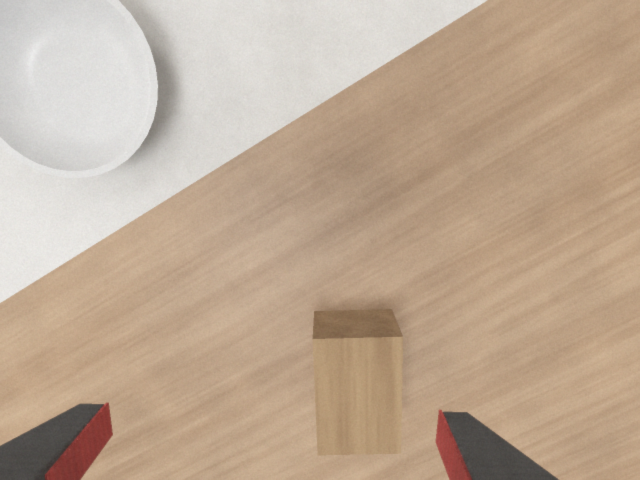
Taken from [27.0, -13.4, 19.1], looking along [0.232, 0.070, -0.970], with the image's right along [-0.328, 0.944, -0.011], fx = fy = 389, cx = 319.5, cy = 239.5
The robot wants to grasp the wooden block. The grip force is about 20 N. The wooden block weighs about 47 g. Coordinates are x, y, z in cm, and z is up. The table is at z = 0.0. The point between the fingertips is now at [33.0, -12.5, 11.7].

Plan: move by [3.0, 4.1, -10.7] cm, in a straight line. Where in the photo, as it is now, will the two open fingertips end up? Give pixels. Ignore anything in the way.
[289, 344] and [429, 347]

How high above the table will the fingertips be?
1.0 cm

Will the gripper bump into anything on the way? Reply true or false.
false

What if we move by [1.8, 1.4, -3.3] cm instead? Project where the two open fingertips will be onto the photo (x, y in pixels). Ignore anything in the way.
[200, 405] and [427, 410]
